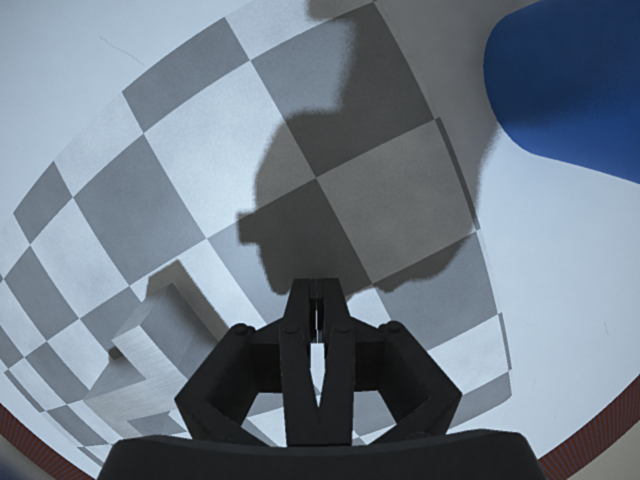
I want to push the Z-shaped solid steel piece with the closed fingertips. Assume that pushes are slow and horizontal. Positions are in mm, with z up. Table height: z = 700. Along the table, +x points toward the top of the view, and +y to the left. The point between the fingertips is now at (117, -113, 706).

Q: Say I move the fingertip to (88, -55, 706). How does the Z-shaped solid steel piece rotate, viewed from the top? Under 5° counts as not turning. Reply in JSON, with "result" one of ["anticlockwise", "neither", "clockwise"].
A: {"result": "neither"}
